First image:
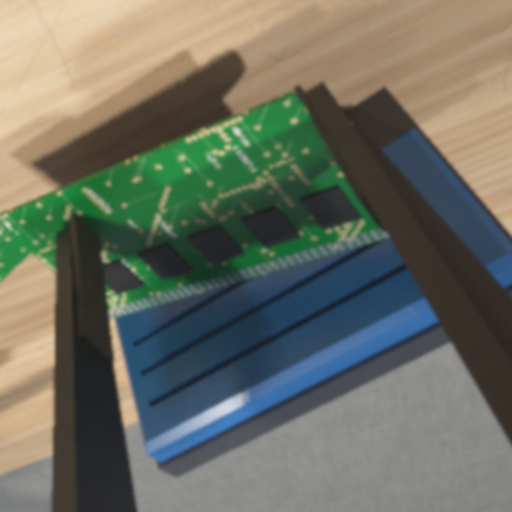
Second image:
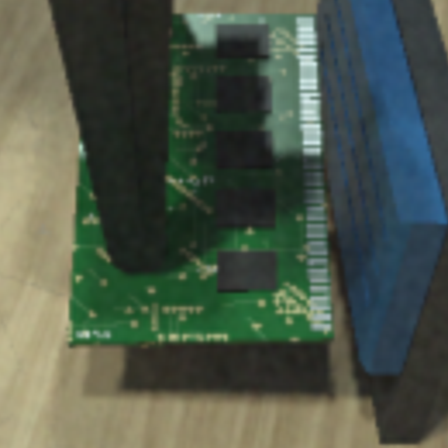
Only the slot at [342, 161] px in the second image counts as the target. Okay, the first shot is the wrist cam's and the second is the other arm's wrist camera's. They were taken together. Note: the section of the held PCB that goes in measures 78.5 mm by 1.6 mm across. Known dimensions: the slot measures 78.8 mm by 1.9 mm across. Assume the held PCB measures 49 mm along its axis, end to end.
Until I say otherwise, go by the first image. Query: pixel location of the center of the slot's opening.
(256, 272)

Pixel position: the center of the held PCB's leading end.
(236, 279)

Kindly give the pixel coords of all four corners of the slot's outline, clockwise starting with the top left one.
(136, 338), (389, 191), (393, 197), (138, 344)

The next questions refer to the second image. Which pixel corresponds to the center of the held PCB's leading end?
(323, 165)

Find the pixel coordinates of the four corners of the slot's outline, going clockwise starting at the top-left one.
(321, 45), (369, 295), (367, 302), (320, 52)

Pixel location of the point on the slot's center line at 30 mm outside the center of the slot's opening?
(195, 154)

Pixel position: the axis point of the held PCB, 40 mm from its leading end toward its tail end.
(122, 168)

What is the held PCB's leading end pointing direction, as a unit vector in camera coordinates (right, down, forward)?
[1.00, -0.02, 0.05]

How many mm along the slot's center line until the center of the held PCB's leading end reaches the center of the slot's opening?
4.7 mm

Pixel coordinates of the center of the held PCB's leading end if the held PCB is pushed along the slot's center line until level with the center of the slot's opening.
(346, 166)

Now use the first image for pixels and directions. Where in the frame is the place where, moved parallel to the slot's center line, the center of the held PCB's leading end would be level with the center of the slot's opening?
(246, 287)

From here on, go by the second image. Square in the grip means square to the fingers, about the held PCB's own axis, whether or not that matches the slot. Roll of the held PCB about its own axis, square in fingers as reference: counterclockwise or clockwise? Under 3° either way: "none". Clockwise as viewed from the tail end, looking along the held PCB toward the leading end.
Clockwise

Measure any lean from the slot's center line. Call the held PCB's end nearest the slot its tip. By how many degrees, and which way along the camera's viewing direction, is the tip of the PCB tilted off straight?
7° toward the camera

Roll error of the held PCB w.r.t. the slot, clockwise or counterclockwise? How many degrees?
Clockwise, 13°

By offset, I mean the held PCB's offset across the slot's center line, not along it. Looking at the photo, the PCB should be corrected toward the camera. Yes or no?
No

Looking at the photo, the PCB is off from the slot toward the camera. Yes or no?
Yes

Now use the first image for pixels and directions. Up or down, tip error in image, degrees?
Down 6°
